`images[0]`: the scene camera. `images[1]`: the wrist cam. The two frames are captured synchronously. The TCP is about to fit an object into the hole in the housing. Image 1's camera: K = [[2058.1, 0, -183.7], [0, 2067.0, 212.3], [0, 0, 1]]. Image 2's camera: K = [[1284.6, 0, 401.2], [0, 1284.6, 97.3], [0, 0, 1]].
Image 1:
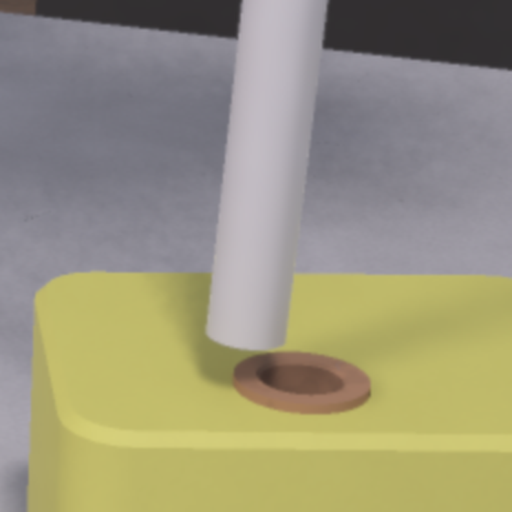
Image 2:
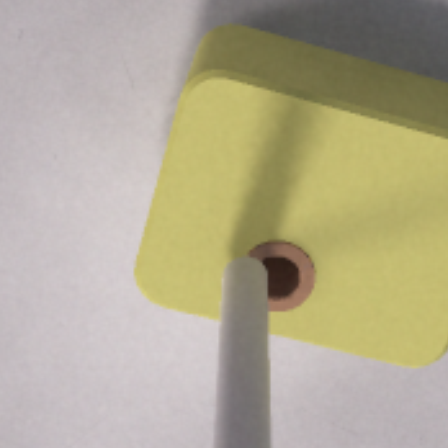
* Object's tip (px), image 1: (245, 335)
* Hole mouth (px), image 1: (301, 377)
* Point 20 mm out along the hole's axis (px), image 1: (317, 181)
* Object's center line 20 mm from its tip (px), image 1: (268, 137)
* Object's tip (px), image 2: (245, 277)
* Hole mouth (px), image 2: (277, 277)
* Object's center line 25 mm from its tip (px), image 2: (243, 347)
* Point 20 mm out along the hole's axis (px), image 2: (272, 333)
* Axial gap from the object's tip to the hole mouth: 4 mm
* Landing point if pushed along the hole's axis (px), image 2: (246, 267)
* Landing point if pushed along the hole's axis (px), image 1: (243, 374)
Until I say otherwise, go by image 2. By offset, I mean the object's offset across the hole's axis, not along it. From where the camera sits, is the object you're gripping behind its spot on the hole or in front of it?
In front
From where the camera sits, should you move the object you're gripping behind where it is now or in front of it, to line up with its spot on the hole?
Behind
